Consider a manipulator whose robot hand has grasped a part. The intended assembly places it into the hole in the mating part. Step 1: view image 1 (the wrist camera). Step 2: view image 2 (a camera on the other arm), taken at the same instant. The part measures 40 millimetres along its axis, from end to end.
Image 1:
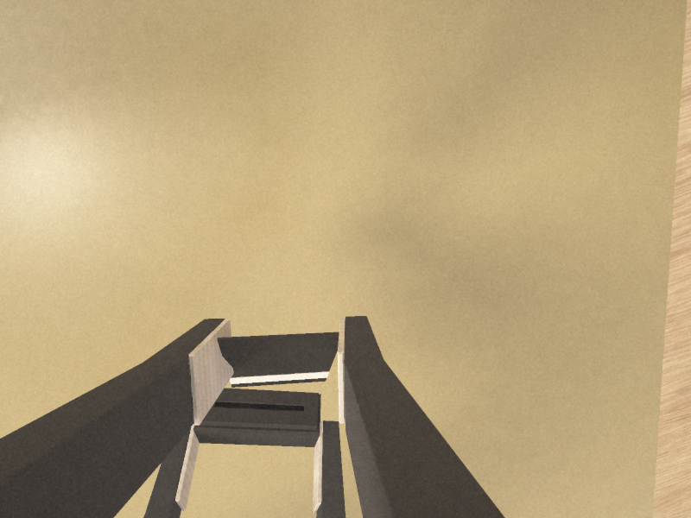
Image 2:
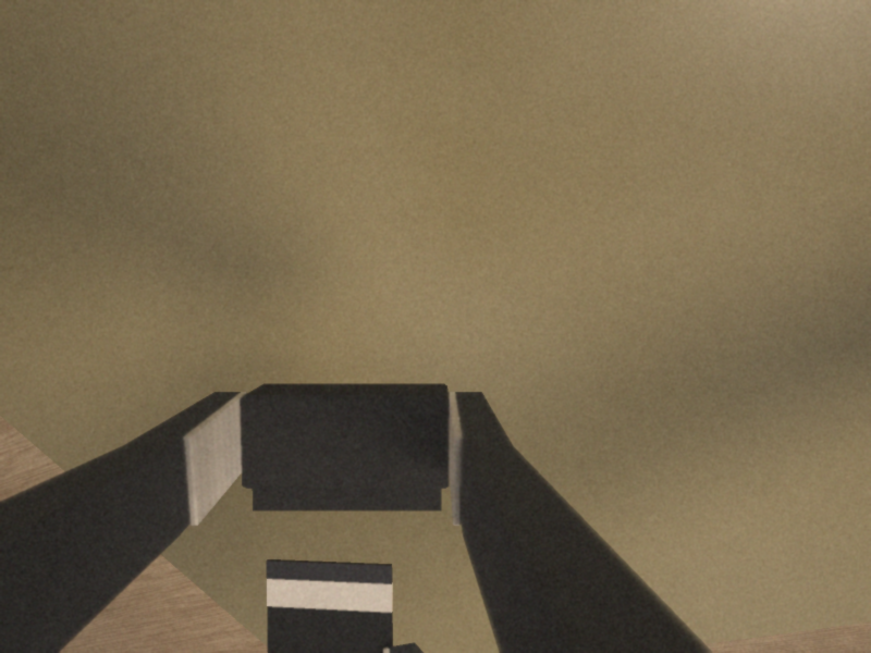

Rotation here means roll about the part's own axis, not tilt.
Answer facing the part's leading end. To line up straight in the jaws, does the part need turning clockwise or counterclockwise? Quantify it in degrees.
counterclockwise, 6 degrees
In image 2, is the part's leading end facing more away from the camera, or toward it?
toward
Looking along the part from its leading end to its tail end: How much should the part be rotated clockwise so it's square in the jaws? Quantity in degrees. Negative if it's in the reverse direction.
-6
